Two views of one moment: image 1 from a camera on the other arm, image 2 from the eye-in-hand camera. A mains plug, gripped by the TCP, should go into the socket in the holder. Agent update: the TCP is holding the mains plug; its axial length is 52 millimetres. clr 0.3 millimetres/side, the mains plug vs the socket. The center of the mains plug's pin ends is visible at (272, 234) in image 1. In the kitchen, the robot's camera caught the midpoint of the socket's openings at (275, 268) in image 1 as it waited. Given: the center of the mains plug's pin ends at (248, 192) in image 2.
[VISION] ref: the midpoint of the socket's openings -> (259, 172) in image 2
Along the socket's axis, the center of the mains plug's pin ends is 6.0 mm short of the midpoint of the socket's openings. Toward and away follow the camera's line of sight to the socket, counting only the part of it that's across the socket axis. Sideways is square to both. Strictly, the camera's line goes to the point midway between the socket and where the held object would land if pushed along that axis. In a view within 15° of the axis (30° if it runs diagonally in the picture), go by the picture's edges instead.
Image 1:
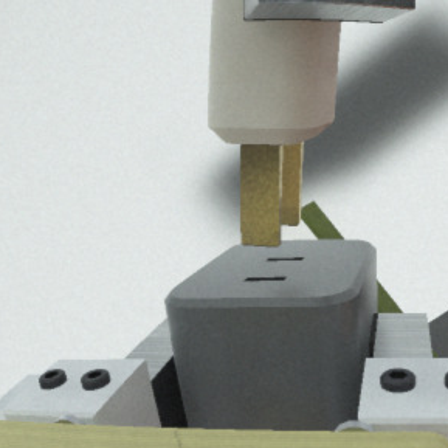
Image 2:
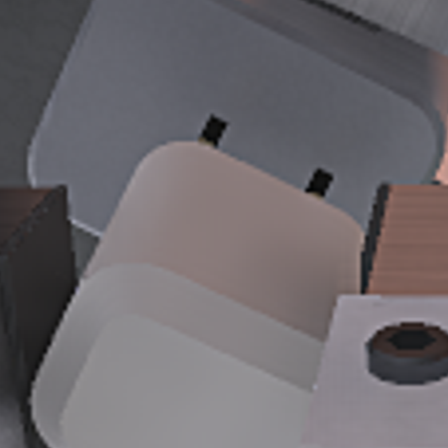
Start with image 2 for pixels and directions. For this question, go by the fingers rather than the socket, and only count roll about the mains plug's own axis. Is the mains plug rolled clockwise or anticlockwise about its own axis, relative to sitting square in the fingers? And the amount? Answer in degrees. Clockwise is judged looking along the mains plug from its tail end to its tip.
Clockwise, 29°

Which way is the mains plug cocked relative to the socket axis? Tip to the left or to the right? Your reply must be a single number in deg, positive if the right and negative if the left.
-4

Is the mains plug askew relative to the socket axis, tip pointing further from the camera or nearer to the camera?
Further
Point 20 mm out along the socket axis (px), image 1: (268, 152)
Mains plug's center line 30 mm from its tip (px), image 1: (277, 55)
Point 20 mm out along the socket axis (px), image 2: (223, 243)
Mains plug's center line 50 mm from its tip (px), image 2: (200, 413)
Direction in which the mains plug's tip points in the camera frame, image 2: [-0.11, -0.41, 0.90]
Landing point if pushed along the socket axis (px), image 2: (258, 172)
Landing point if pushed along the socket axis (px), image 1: (275, 268)

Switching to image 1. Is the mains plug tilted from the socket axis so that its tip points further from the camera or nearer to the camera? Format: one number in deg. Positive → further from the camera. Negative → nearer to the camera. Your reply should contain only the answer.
6

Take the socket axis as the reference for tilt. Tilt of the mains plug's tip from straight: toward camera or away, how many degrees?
Away, 6°
